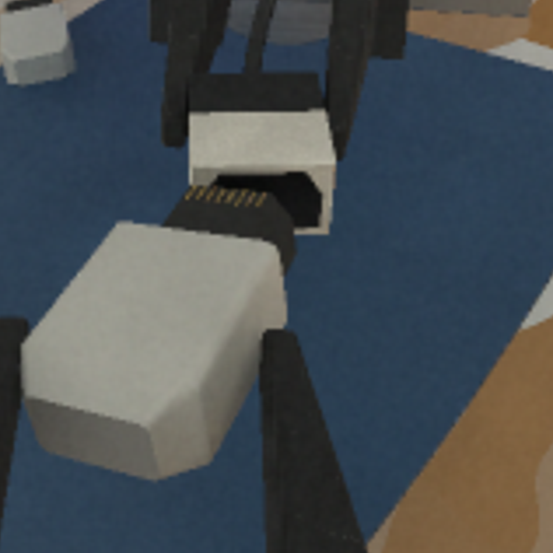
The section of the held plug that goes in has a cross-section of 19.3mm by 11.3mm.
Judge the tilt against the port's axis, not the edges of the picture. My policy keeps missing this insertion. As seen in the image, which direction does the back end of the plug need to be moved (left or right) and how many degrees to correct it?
Right, 24 degrees
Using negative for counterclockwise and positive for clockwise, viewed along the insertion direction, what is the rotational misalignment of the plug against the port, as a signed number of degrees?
-10°
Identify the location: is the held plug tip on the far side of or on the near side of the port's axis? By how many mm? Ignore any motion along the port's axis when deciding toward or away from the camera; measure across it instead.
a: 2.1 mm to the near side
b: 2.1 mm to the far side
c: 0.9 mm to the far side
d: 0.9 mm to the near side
a
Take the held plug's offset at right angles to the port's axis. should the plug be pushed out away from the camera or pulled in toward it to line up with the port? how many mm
pushed out away from the camera, 2.1 mm
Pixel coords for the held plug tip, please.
(236, 217)
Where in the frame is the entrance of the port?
(261, 201)
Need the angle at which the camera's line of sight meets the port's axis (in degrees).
40°
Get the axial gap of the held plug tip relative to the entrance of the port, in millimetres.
5.8 mm
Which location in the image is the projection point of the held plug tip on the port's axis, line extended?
(264, 224)
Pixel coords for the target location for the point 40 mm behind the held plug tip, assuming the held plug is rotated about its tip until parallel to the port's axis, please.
(247, 417)
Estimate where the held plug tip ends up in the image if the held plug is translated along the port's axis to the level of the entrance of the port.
(234, 194)
